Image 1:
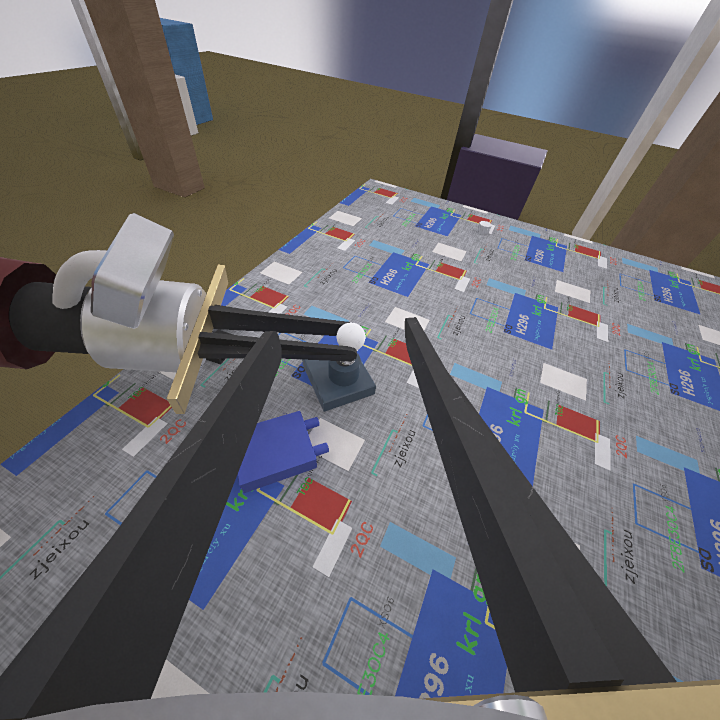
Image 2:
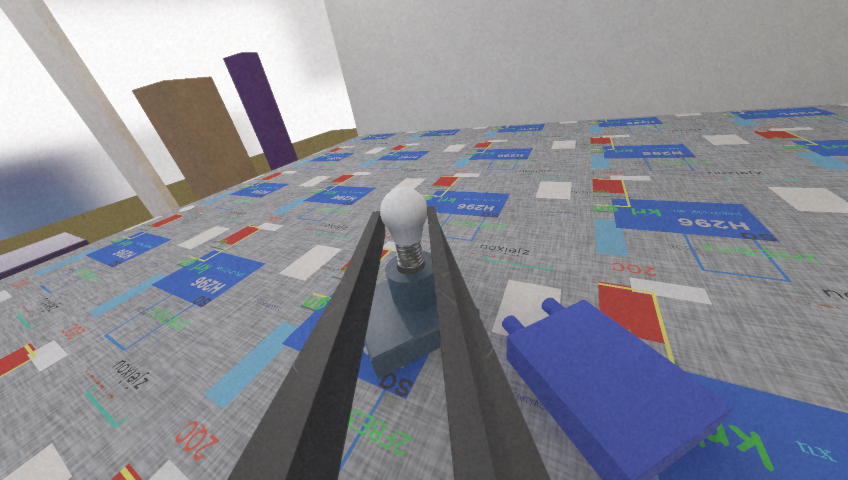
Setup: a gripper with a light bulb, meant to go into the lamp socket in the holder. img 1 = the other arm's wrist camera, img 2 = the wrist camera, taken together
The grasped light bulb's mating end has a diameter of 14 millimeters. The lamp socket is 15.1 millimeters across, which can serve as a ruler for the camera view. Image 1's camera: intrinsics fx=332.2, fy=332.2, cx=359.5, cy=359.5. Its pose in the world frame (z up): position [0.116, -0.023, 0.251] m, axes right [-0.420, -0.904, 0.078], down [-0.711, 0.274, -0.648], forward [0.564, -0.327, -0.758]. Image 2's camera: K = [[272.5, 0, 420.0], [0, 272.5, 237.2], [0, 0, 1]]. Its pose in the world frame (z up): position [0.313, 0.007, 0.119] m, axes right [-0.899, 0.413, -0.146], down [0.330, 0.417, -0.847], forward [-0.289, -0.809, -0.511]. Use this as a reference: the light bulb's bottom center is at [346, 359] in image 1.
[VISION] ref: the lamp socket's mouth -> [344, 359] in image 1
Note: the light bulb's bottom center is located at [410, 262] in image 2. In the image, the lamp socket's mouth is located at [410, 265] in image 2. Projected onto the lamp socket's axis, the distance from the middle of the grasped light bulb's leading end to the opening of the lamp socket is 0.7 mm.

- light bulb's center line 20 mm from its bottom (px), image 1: [349, 344]
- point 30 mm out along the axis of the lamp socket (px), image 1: [346, 334]
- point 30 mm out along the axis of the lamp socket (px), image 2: [400, 213]
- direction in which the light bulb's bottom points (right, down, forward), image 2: [0.10, 0.89, 0.45]
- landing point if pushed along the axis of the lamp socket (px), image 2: [411, 263]
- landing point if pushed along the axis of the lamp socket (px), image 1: [346, 359]
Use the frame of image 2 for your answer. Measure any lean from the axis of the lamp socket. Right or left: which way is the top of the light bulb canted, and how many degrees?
Right, 3 degrees
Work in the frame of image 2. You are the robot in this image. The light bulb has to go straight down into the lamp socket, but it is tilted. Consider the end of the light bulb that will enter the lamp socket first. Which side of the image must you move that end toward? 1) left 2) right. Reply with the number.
2
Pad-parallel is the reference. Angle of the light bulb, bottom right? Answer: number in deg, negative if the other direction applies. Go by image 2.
0
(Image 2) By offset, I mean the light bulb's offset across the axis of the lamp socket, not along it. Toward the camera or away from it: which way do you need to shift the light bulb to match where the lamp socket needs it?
Toward
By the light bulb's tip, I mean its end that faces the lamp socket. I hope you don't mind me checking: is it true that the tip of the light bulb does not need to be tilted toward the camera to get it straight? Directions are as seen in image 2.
Yes
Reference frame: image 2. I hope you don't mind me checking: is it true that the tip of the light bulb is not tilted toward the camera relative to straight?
No
